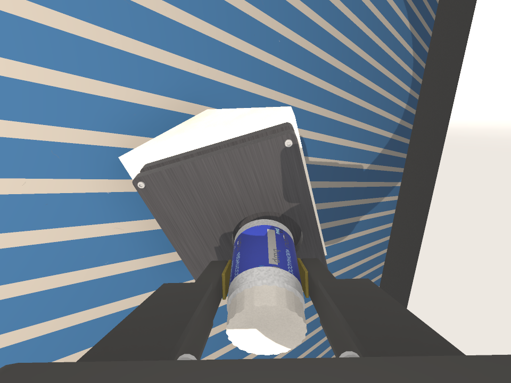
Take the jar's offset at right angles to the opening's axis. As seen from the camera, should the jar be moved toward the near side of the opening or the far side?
far
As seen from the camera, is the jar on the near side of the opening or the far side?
near
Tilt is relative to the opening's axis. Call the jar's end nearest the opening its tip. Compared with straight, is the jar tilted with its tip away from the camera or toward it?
It's tilted with its tip away from the camera.
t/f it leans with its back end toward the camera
true
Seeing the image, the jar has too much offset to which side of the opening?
The left
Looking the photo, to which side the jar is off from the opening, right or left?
Left
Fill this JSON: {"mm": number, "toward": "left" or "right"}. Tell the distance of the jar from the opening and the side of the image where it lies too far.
{"mm": 2.6, "toward": "left"}
